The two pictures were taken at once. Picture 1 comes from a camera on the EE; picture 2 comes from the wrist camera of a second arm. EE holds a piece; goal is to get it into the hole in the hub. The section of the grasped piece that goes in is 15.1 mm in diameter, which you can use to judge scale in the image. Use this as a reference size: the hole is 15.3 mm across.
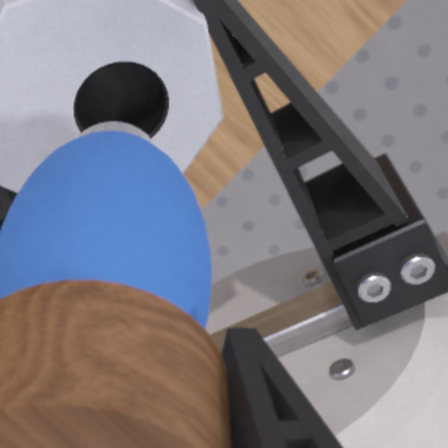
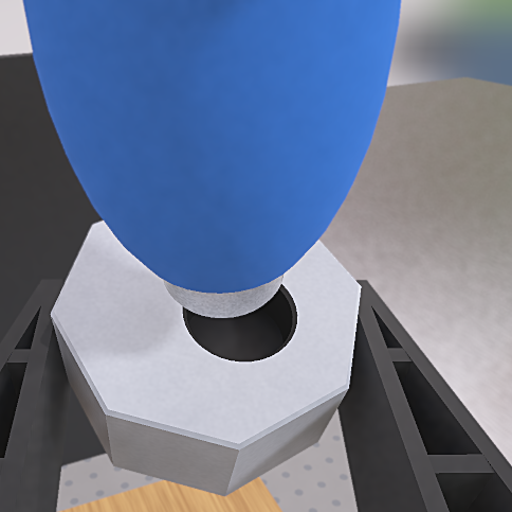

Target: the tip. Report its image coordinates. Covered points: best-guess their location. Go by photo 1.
x=113, y=161
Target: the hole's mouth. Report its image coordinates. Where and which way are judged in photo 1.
x=121, y=107
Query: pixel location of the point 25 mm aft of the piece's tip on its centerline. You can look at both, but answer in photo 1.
x=103, y=253
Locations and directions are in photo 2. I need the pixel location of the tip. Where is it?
x=223, y=272
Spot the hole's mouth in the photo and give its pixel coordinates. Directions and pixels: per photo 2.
x=240, y=311
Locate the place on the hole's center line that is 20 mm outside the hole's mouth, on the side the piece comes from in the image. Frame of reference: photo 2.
x=260, y=214
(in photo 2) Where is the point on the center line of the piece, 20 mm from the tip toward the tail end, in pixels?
x=216, y=139
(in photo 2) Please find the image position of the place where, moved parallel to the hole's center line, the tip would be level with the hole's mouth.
x=215, y=322
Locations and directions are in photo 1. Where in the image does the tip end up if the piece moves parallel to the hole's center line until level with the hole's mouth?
x=108, y=126
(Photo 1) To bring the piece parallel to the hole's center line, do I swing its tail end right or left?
Right
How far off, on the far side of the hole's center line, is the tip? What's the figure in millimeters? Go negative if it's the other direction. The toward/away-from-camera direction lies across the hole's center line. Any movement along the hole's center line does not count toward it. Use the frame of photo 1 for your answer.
3.1
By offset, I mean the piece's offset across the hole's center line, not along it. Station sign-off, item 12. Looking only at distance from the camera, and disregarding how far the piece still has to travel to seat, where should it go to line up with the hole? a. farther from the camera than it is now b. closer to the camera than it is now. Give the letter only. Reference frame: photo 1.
b
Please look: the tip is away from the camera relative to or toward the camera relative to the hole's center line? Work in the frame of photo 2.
Toward
